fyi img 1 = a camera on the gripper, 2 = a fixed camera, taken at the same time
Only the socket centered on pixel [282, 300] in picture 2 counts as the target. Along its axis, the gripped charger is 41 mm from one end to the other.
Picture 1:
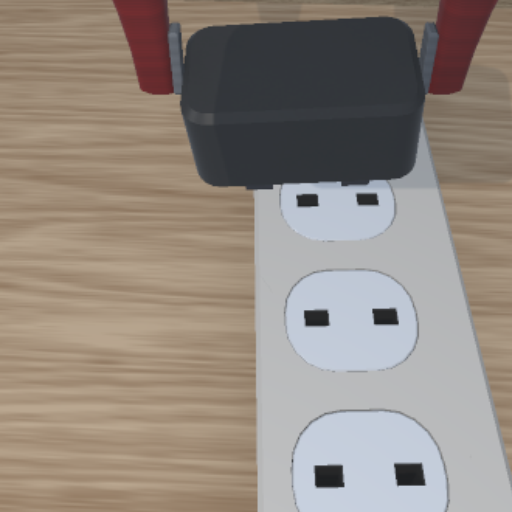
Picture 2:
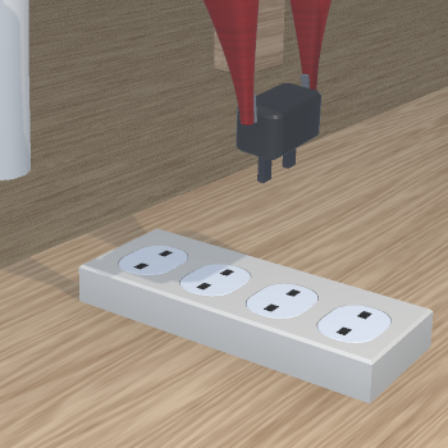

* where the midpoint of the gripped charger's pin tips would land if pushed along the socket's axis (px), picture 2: [272, 315]
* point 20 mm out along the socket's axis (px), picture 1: [356, 286]
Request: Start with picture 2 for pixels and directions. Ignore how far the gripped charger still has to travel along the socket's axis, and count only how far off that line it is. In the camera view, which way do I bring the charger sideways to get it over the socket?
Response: To the right
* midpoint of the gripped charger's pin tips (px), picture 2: [276, 173]
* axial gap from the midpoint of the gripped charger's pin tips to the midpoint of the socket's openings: 0.0793 m
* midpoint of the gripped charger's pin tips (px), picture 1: [306, 181]
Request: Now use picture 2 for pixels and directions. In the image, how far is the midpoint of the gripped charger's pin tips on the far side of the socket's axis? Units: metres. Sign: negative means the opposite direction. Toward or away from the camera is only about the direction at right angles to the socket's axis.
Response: -0.0178
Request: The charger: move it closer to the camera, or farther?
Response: Farther
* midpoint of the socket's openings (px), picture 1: [351, 317]
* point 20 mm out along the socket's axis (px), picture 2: [283, 266]
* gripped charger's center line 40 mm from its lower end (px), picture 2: [280, 101]
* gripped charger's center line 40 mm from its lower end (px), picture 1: [300, 67]
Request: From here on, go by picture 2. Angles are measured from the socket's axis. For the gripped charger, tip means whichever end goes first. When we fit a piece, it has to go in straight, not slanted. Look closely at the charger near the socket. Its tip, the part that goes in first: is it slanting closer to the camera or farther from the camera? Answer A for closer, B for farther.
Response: B
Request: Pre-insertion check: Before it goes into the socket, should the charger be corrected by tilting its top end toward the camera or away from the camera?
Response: Its top end should be tilted 6° away from the camera.
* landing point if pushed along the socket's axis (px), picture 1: [296, 334]
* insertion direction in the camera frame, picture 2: [-0.04, 0.97, 0.25]
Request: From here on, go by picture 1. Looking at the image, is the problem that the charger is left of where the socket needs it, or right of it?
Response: It's left of it.
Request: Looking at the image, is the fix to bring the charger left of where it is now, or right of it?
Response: The fix is to bring it right.
